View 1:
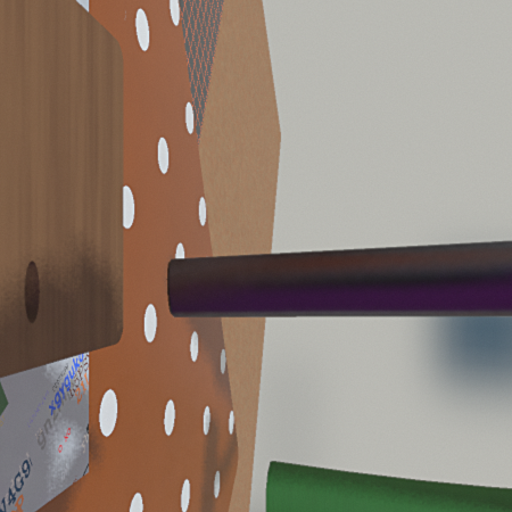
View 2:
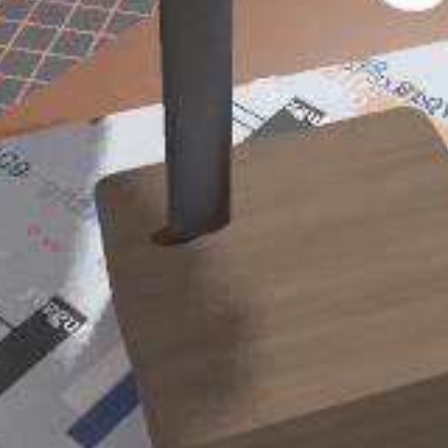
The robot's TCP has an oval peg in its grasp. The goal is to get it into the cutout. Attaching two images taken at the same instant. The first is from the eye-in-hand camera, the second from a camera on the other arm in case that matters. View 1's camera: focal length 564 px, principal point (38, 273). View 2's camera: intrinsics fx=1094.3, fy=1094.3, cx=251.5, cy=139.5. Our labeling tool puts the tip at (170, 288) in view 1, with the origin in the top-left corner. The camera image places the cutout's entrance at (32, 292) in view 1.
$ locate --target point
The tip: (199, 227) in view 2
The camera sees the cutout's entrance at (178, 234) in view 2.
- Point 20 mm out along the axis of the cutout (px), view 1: (161, 294)
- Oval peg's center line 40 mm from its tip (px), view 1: (489, 279)
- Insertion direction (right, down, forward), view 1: [-0.87, 0.00, 0.49]
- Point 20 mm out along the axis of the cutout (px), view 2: (170, 148)
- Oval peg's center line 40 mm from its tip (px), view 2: (196, 4)
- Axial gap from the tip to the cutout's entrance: 17.0 mm
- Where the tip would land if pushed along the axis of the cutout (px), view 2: (205, 299)
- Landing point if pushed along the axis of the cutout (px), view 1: (73, 286)
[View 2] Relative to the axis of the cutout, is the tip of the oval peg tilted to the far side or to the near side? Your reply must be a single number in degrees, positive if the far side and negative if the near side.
0
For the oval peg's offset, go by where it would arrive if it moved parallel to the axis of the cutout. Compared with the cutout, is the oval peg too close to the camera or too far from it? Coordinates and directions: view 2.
Too close
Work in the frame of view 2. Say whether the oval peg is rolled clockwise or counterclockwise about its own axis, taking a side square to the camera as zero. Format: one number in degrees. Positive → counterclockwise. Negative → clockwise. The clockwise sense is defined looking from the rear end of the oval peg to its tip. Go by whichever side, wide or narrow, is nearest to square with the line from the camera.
15
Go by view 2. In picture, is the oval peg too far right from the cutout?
Yes
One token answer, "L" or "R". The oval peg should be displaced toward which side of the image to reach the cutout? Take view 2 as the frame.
L
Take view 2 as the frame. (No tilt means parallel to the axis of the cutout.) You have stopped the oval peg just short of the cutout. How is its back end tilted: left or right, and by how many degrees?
Right, 2°
